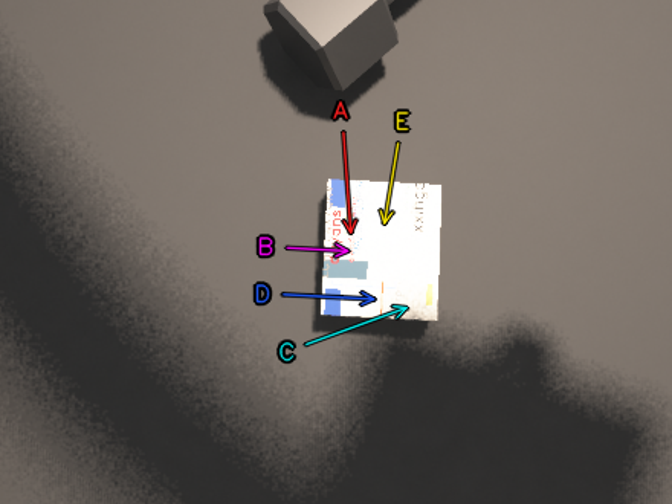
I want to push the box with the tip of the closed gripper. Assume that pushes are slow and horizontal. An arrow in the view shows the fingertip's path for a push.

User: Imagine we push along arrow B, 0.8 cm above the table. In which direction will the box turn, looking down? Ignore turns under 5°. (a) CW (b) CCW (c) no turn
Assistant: c
